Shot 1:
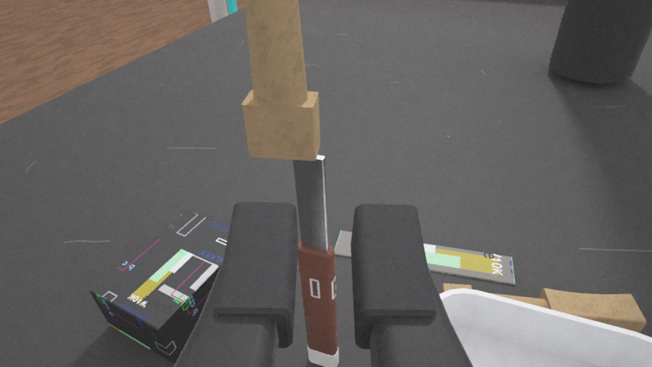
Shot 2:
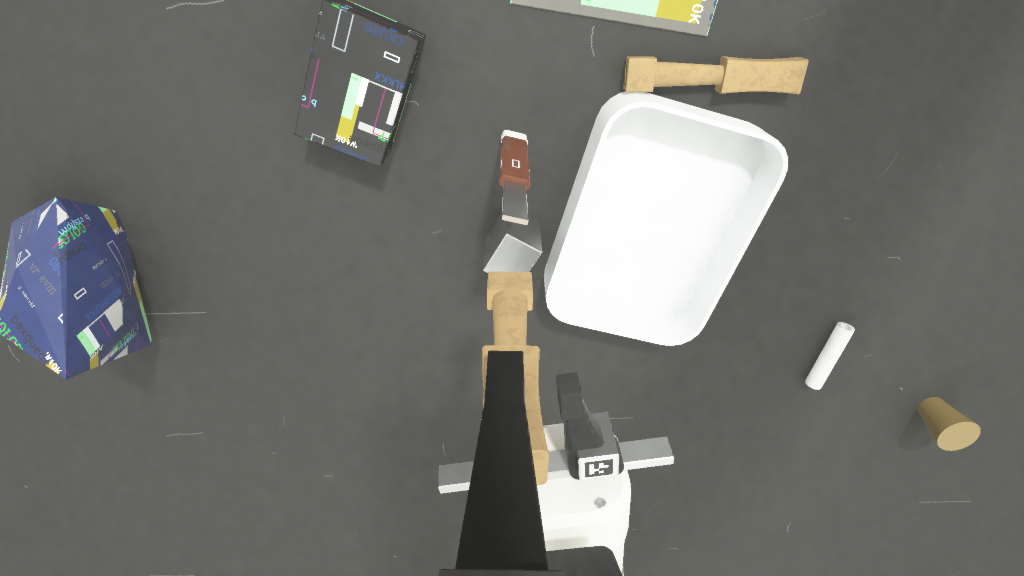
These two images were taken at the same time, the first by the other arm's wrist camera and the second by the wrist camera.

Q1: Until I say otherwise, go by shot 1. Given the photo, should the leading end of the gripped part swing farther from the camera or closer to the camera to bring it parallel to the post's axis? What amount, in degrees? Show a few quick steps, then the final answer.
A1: If it were straight, the gripped part would be seen about 58° from end-on
It's seen about 58° from end-on
Its tail end leans 58 - 58 = 0°
So: 0 deg
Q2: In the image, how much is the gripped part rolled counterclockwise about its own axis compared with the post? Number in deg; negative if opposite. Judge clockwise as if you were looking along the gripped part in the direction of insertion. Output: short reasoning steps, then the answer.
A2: Across its leading end, its midline runs from (254, 149) to (318, 152)
Matched to the post, that would run from (256, 145) to (316, 156)
So it's rolled about 12° counterclockwise
So: 12
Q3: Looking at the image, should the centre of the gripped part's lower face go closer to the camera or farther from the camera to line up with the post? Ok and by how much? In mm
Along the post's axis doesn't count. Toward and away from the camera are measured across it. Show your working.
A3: Shot 1: leading end at (285, 151), post at (308, 155)
Shot 2: leading end at (509, 281), post at (515, 220)
Let g be the gap along the axis, d the offset away from shot 1's camera, and s the offset to the right in shot 1
s ≈ -5.9 mm
In shot 1 it looks 1.5 mm out along the axis: 0.84 g + 0.55 d + 0.02 s = 1.5
In shot 2 it looks 22.5 mm out along the axis: 0.4 g - 0.9 d - 0.18 s = 22.5
Solving: g = 13.6 mm, d = -17.8 mm
So: 17.8 mm farther
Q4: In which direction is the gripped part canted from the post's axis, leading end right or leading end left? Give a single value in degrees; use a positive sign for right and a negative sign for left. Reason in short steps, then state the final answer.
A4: Leading end at (285, 151)
30 mm back along its center line: (273, 23)
If it were straight, that would be at (271, 24)
The difference has a component of 1.9 px right
At about 5.01 px/mm, that's 1.9 / 5.01 = 0.4 mm
Its tail end leans asin(0.4 / 30) = 1° that way, so its leading end points left
So: -1
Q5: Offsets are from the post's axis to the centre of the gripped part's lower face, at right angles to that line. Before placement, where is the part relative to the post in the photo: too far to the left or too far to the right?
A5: It's too far to the left.
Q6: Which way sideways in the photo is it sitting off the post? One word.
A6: left
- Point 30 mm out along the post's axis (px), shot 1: (301, 56)
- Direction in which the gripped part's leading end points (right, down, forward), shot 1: [0.03, 0.80, 0.59]
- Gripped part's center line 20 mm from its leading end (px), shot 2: (510, 309)
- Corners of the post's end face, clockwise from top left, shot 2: (502, 214), (528, 220), (527, 225), (501, 219)
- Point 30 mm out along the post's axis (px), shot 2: (515, 257)
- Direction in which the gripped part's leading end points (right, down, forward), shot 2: [-0.01, -0.50, 0.87]
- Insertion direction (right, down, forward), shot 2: [0.00, -0.51, 0.86]
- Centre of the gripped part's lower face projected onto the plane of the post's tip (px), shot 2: (509, 263)
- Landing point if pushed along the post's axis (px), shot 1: (290, 194)
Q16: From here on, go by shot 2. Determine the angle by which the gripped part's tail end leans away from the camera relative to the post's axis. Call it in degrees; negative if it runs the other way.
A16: -1
